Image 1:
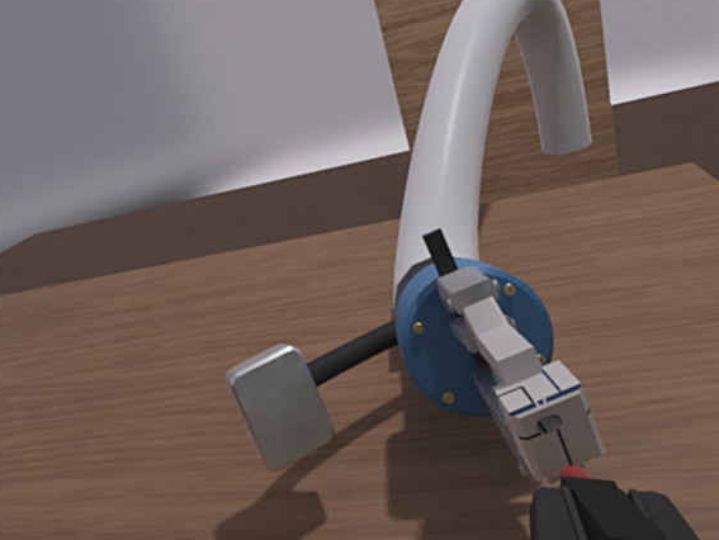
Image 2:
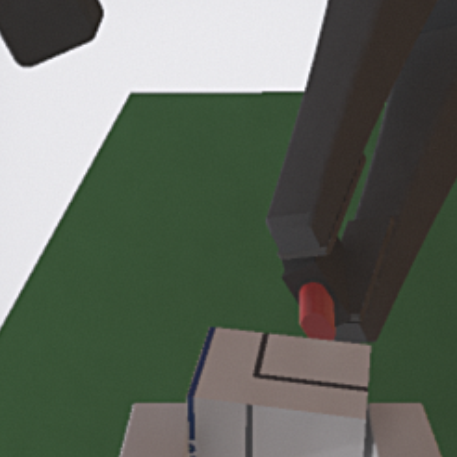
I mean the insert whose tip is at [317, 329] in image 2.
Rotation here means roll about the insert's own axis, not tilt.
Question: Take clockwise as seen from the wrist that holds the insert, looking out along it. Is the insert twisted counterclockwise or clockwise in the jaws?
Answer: clockwise
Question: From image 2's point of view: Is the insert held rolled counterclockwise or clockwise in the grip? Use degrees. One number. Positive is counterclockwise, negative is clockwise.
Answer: 6
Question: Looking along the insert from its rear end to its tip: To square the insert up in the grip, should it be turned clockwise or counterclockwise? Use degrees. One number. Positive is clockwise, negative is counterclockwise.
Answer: -6
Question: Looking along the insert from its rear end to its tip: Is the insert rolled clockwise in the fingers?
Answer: yes
